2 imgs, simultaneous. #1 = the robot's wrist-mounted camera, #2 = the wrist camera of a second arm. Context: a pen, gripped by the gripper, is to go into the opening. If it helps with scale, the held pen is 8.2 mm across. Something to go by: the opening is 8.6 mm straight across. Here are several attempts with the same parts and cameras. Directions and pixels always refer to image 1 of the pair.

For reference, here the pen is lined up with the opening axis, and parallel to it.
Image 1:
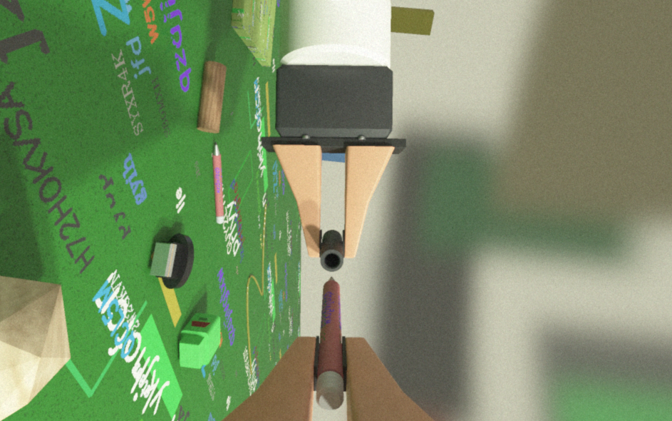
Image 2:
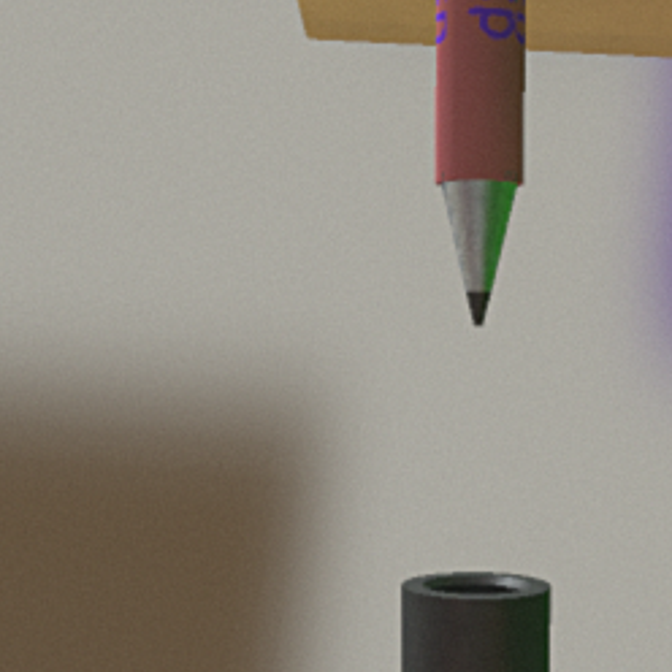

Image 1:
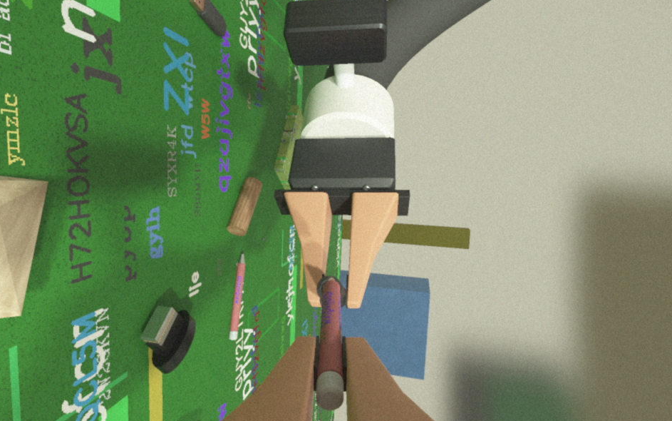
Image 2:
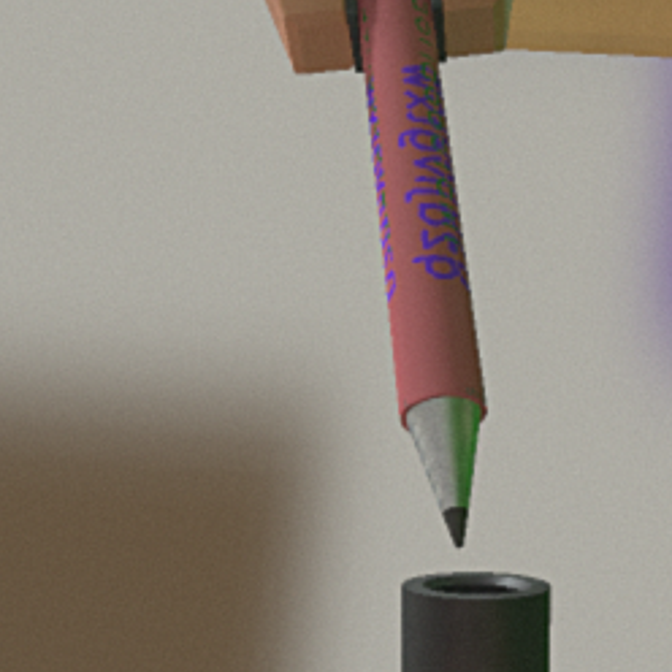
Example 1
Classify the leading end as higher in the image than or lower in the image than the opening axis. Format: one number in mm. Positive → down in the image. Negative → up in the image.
-5

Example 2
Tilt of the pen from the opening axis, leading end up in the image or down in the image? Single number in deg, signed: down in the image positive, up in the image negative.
-32.4

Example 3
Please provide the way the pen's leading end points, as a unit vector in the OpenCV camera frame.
[0.00, -0.23, 0.97]
